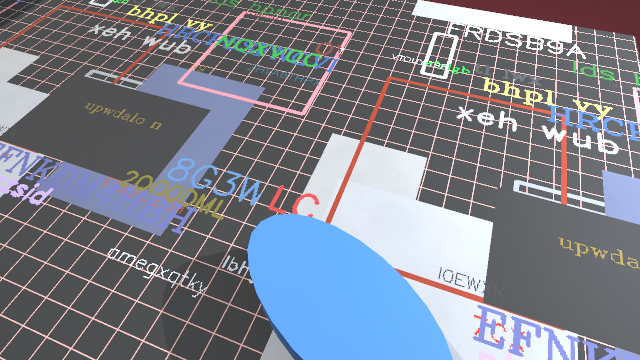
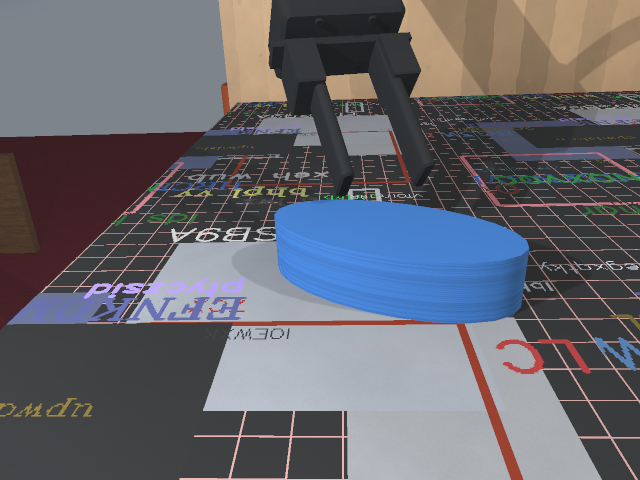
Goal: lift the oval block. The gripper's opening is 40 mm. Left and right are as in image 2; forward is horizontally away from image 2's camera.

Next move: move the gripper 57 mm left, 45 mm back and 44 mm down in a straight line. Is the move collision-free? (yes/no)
no
